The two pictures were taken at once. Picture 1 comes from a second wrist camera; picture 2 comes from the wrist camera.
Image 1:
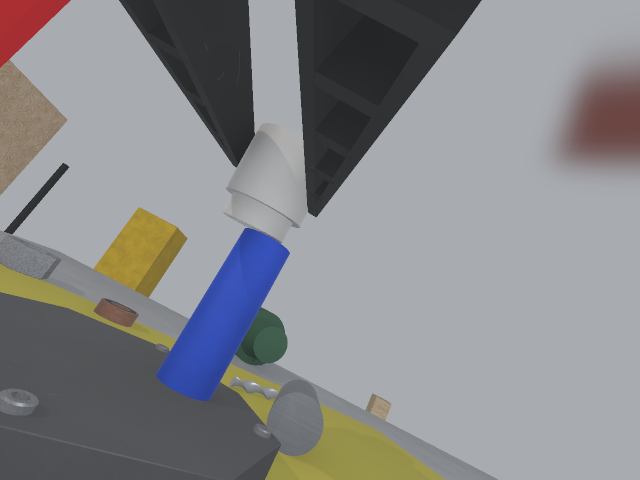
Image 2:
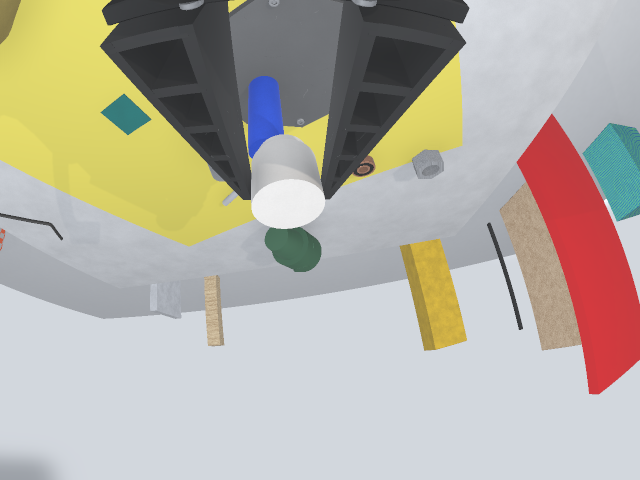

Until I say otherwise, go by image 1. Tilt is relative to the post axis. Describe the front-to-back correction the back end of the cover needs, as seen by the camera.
Leaning away from the camera
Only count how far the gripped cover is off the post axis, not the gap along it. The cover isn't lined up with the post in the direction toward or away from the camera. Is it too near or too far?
Too far
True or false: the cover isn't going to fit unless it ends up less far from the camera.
True
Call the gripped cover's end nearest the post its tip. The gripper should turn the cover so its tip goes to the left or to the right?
So the tip goes to the left.
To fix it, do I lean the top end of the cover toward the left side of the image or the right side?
Right side
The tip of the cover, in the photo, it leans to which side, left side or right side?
right
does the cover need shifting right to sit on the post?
yes
